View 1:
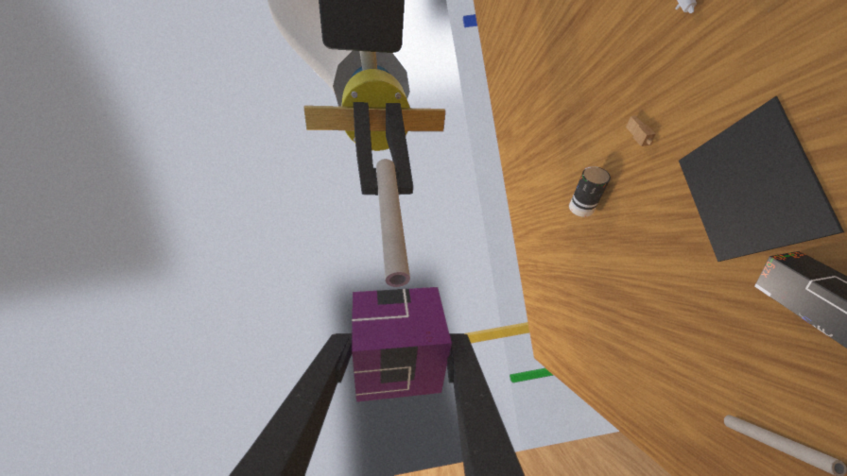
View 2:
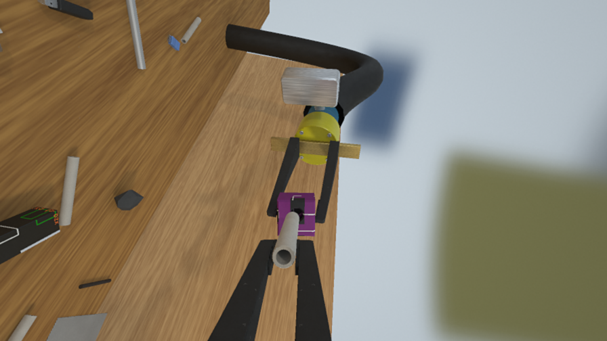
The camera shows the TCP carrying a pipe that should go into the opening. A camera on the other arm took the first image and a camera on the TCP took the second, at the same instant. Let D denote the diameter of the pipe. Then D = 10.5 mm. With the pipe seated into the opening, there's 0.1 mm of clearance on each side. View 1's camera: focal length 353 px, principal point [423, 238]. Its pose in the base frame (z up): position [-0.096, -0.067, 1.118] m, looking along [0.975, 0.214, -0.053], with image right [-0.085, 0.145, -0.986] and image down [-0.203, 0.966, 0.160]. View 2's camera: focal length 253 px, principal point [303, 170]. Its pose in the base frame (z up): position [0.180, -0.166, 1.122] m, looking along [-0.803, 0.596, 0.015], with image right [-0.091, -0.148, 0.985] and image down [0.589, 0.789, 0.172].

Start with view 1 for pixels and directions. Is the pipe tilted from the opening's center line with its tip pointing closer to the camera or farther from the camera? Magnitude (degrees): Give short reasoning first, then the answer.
Tip at [397, 279]
50 mm back along its center line: [389, 201]
If it were straight, that would be at [389, 212]
The difference has a component of 11.3 px closer to the camera
At about 1.59 px/mm, that's 11.3 / 1.59 = 7.1 mm
Its rear end leans asin(7.1 / 50) = 8° that way, so its tip points farther from the camera
Answer: 8 degrees farther
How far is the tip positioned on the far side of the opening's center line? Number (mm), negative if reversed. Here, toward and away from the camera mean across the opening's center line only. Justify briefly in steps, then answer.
View 1: tip at [397, 279], opening at [394, 308]
View 2: tip at [292, 218], opening at [296, 214]
Let g be the gap along the axis, d the offset away from view 1's camera, and s the offset to the right in view 1
s ≈ 2.8 mm
In view 1 it looks 11.5 mm out along the axis: 0.77 g - 0.64 d + 0.01 s = 11.5
In view 2 it looks 3.2 mm out along the axis: 0.33 g + 0.94 d - 0.01 s = 3.2
Solving: g = 13.7 mm, d = -1.4 mm
Answer: -1.4
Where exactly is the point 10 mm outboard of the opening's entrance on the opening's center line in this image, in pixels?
[392, 289]
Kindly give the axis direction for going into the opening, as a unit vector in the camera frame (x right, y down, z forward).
[0.15, 0.62, -0.77]
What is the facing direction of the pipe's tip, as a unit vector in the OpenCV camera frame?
[0.14, 0.73, -0.67]
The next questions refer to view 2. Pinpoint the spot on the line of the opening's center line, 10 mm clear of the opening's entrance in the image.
[296, 219]
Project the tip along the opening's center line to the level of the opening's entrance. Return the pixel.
[293, 212]
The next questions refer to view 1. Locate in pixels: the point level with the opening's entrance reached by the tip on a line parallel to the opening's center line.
[401, 304]
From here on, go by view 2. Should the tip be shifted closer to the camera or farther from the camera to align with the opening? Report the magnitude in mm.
1.4 mm farther
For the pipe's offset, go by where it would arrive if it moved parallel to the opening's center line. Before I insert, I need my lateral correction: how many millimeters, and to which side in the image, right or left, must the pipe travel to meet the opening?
2.9 mm, right
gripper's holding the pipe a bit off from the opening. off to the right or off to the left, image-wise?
to the left
